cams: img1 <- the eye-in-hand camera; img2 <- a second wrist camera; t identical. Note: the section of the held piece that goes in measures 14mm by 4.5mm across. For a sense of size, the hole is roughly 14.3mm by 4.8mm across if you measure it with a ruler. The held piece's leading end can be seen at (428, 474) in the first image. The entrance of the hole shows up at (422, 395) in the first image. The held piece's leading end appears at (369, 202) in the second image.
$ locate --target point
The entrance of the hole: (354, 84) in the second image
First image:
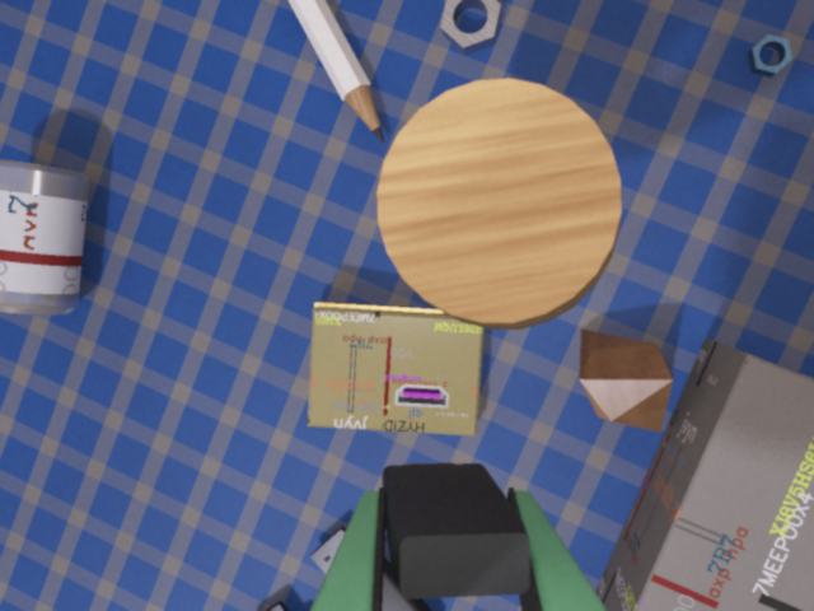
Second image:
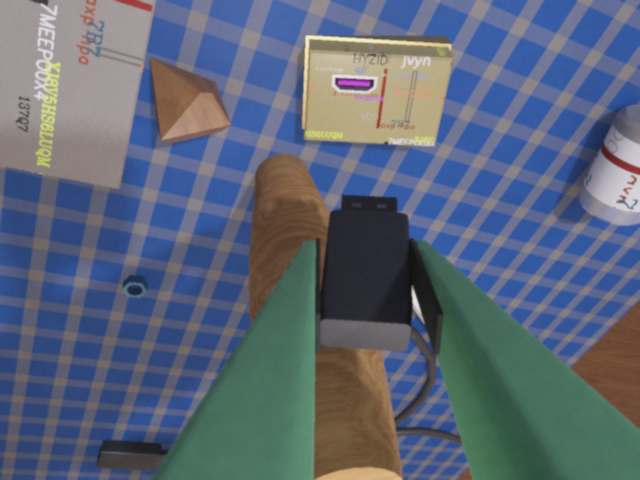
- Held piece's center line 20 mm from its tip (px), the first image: (441, 507)
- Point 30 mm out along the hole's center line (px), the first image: (424, 418)
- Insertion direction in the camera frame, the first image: [0.00, -0.07, 1.00]
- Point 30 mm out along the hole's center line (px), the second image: (358, 125)
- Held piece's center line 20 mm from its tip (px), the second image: (367, 254)
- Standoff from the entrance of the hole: 73.1 mm
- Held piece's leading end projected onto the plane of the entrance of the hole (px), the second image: (355, 81)
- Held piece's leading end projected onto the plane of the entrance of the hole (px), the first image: (421, 400)
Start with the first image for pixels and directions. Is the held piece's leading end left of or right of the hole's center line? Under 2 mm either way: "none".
none
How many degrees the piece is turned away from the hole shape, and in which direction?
3° counterclockwise
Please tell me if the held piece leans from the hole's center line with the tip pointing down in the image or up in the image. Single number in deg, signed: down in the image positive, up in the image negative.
1
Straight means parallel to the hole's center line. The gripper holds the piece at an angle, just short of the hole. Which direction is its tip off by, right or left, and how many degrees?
Left, 5 degrees
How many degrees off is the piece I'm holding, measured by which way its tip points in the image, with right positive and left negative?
-5°
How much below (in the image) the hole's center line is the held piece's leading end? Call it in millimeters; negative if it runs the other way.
1.3
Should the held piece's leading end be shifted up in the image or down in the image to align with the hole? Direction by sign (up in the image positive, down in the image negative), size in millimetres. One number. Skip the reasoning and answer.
1.3
